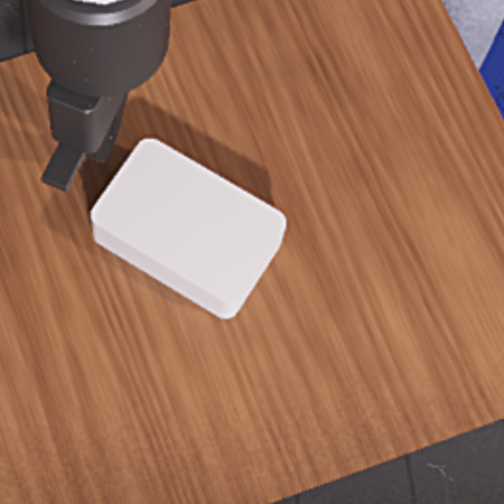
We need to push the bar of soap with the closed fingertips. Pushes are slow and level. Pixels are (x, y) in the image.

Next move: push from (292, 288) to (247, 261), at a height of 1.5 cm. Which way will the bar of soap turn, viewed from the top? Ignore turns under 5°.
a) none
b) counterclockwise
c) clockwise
a
